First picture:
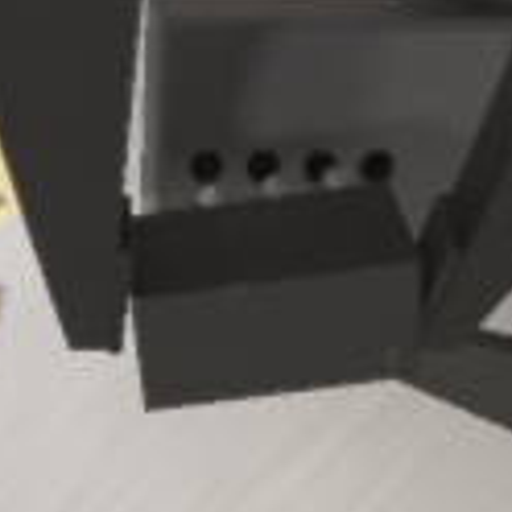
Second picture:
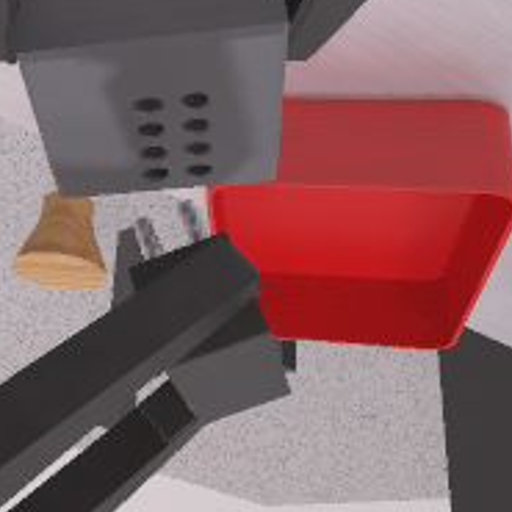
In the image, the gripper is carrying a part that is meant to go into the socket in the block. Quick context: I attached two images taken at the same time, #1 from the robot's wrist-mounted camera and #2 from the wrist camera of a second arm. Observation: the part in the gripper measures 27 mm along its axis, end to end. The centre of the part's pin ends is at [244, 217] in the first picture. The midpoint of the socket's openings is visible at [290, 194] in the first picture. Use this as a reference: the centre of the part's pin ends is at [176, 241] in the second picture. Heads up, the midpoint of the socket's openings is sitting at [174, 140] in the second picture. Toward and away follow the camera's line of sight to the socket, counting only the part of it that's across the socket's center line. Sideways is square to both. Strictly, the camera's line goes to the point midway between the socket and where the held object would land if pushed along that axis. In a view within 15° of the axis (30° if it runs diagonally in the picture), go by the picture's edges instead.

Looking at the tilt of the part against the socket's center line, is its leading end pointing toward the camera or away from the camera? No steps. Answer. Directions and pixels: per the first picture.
toward
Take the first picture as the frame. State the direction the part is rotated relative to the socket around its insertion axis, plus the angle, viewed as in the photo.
counterclockwise, 9°
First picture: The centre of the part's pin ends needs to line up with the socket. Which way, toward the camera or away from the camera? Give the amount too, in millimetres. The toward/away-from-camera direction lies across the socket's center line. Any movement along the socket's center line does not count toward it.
5.9 mm away
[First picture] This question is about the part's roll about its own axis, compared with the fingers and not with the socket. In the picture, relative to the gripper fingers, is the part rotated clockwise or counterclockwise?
It's rotated counterclockwise.
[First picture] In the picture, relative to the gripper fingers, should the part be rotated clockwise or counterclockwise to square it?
It should be rotated clockwise.
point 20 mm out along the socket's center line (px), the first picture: [316, 238]
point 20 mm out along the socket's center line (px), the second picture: [185, 239]
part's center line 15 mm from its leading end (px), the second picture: [206, 316]
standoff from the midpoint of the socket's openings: 15.9 mm
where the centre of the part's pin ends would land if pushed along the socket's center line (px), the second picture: [168, 166]
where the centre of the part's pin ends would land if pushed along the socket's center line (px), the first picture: [228, 183]
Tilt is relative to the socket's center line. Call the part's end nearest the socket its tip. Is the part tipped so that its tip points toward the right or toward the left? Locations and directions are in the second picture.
Its tip points toward the left.
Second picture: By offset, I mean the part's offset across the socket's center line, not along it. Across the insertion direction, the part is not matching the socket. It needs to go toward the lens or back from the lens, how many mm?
Toward the lens, 8.9 mm.
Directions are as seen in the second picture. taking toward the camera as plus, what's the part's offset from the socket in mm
-8.9 mm
